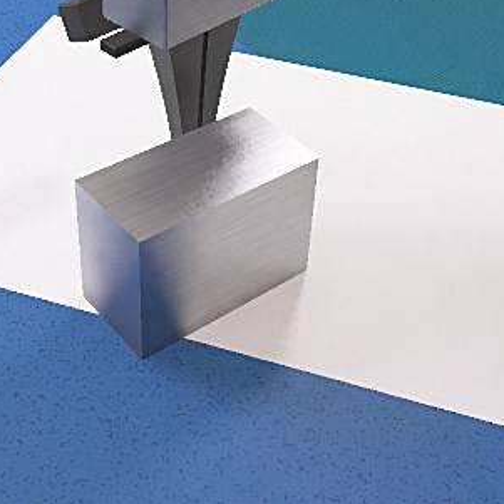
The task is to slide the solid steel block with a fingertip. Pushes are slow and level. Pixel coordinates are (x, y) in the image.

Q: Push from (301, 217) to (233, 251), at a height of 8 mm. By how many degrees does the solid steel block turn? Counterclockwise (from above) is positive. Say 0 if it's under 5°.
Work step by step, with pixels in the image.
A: In the image, it goes mostly left.
The center of mass is at (198, 228). Projected to the push's height, it's at (197, 270).
The push's line passes through the center of mass.
Pushing left, through the center of mass, slides it with almost no turn.
Answer: 0
